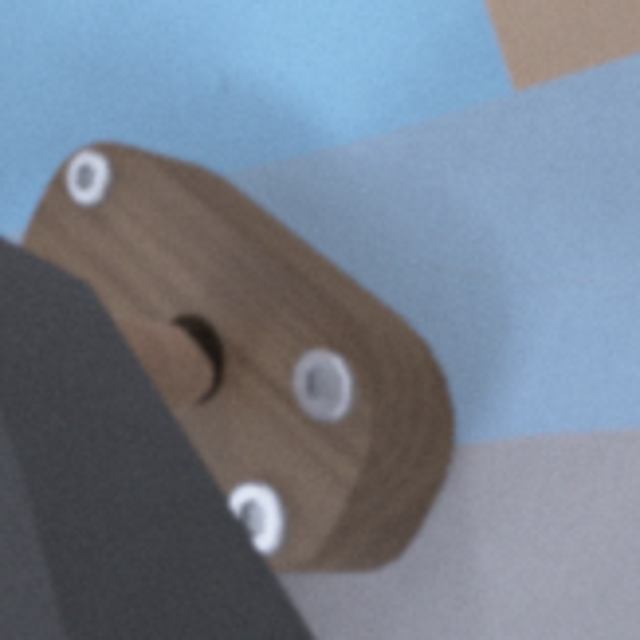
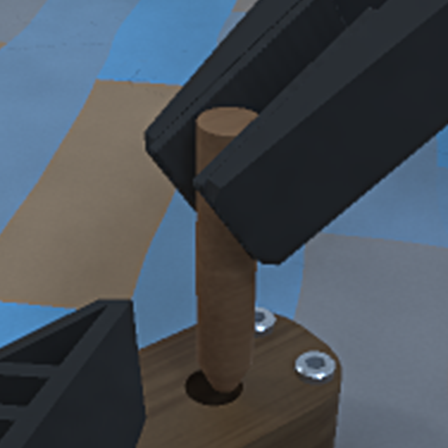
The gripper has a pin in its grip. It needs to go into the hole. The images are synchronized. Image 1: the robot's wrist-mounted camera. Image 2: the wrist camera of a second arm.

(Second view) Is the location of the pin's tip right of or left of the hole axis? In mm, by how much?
Right, 1.5 mm
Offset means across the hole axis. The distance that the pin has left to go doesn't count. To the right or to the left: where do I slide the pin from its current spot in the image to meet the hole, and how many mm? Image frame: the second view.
To the left, 1.5 mm
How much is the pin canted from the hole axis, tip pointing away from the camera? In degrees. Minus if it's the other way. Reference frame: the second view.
0
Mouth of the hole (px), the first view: [190, 358]
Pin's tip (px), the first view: [197, 373]
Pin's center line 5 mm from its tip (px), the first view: [164, 368]
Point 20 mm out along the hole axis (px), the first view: [50, 336]
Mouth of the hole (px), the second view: [213, 386]
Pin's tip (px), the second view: [224, 383]
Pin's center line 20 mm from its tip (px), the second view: [226, 260]
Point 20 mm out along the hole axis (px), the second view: [214, 263]
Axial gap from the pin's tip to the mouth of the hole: 0.1 mm
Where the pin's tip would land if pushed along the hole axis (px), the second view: [224, 384]
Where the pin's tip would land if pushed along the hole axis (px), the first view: [198, 373]
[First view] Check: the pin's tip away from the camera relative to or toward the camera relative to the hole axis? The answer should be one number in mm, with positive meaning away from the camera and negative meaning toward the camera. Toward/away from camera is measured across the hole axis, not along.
-0.9
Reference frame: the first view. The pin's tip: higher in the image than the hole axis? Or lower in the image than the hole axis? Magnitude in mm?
Lower, 1.2 mm
